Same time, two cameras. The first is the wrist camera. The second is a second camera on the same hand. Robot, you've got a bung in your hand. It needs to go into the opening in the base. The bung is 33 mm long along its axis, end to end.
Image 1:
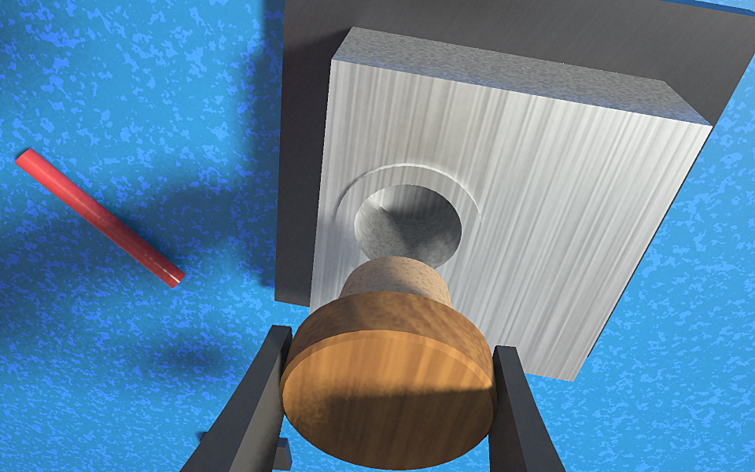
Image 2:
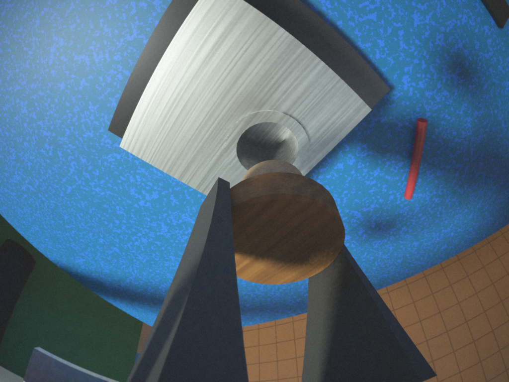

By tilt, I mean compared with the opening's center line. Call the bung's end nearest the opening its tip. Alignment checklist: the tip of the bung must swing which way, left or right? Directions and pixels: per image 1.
right
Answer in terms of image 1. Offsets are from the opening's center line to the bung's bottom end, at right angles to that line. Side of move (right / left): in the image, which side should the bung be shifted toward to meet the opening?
Right
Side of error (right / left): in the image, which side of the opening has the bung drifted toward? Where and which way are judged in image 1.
Left
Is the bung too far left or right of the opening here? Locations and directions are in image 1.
left
